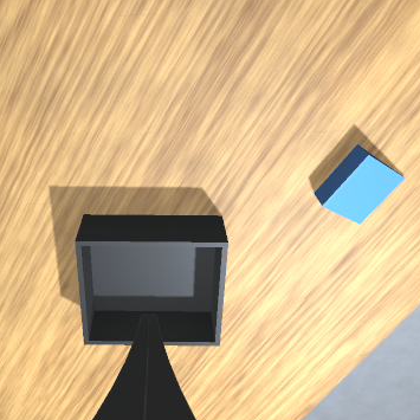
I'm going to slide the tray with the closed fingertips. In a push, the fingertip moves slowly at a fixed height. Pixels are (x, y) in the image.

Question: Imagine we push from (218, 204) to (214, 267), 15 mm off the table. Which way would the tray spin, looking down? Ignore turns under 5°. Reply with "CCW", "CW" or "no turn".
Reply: CW
